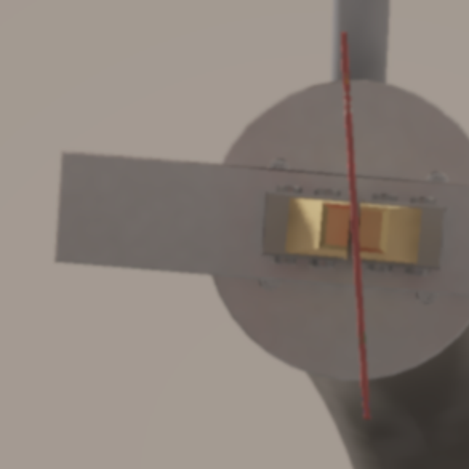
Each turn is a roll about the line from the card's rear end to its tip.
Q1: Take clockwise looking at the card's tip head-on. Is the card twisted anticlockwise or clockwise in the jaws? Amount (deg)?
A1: 8° anticlockwise
